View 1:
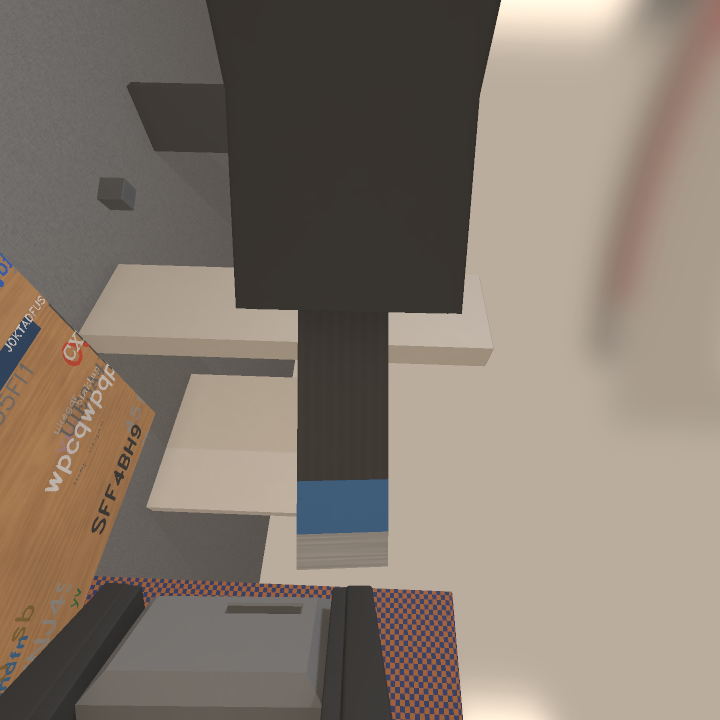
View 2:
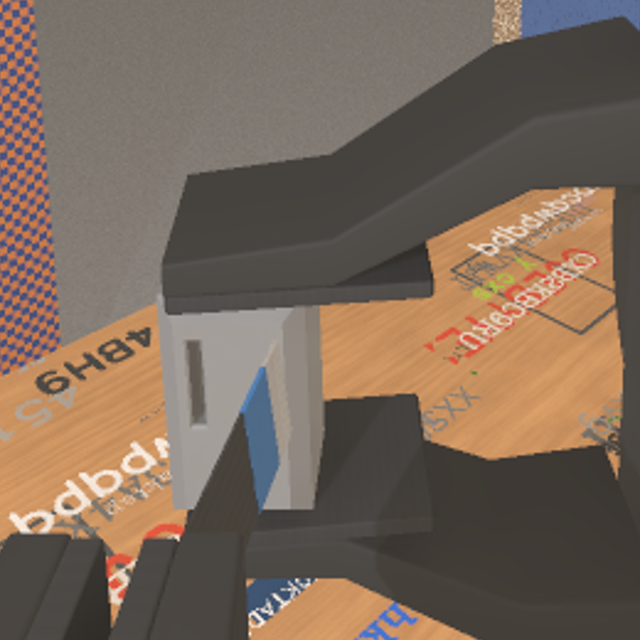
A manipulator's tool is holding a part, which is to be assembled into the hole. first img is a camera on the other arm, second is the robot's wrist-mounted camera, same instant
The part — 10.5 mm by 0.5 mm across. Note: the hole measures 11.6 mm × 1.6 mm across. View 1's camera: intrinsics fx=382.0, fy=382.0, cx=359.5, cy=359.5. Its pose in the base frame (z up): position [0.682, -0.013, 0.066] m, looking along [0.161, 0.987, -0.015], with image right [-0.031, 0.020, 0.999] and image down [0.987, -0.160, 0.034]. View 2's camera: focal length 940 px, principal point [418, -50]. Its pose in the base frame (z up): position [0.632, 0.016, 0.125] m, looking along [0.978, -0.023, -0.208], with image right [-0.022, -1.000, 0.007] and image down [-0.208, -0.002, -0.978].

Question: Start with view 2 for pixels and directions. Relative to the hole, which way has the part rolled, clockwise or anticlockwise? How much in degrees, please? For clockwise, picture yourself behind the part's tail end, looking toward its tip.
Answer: Anticlockwise, 5°
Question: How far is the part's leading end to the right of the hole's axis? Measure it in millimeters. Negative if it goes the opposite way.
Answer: 8.9
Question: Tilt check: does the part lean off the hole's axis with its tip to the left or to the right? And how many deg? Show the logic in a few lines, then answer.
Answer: Tip at [282, 386]
10 mm back along its center line: [249, 464]
If it were straight, that would be at [265, 464]
The difference has a component of 15.8 px to the left
At about 11.47 px/mm, that's 15.8 / 11.47 = 1.4 mm
Its tail end leans asin(1.4 / 10) = 8° that way, so its tip points to the right
Answer: Right, 8°
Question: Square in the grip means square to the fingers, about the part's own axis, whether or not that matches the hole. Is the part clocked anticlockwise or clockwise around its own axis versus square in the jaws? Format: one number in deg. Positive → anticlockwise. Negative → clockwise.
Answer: 5
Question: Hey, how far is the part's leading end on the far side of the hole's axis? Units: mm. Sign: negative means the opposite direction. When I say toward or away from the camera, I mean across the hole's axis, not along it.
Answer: -16.2
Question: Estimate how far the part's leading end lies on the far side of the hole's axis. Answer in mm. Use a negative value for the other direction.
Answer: -16.2
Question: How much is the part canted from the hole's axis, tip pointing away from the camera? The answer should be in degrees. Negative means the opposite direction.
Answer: -3
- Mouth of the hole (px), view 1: [263, 608]
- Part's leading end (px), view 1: [342, 567]
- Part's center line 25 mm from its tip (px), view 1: [343, 349]
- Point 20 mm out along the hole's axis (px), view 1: [259, 485]
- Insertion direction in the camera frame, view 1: [-0.01, 0.99, 0.13]
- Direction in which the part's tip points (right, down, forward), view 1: [0.00, 1.00, -0.01]
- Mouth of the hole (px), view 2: [196, 385]
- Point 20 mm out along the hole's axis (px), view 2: [147, 525]
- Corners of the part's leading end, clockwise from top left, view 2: [273, 339], [278, 339], [292, 432], [287, 432]
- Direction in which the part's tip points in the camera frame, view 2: [0.15, -0.23, 0.96]
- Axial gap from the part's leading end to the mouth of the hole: 16.6 mm
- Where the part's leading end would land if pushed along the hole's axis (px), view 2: [304, 287]
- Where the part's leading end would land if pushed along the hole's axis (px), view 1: [342, 694]
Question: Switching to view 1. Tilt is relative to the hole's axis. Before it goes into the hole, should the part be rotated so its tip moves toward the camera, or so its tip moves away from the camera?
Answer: It should be rotated so its tip moves away from the camera.
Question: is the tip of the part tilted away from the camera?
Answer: no
